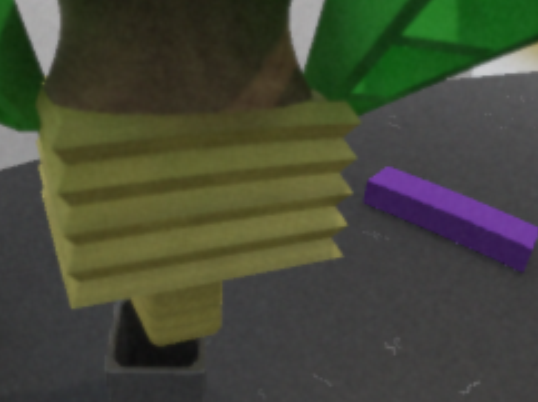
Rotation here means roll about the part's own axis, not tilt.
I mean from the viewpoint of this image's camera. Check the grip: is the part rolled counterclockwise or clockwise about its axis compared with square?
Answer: Counterclockwise

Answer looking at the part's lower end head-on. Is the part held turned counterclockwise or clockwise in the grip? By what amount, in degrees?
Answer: Clockwise, 20 degrees

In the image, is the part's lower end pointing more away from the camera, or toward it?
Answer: Away

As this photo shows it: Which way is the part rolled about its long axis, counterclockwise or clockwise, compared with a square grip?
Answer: Counterclockwise
